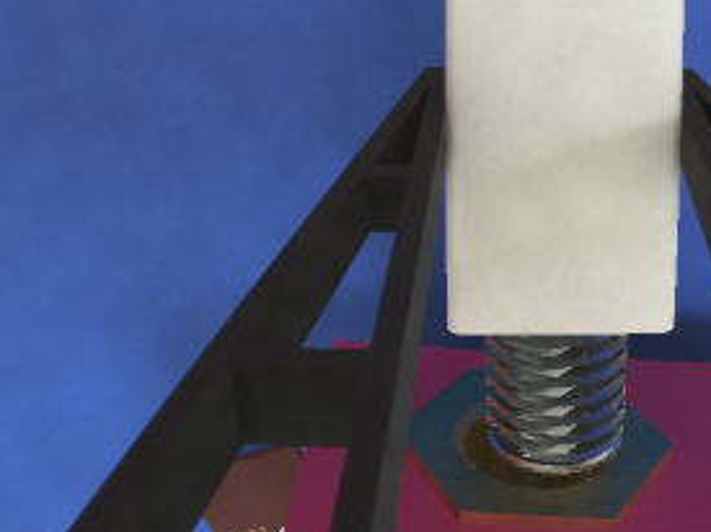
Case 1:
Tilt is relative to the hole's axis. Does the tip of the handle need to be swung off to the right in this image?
No.

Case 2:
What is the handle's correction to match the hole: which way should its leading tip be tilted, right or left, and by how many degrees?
Left, 4 degrees

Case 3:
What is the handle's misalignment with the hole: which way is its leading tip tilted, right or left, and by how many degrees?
Right, 4 degrees

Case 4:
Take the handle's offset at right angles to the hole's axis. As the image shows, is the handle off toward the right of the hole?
Yes

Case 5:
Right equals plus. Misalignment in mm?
2 mm
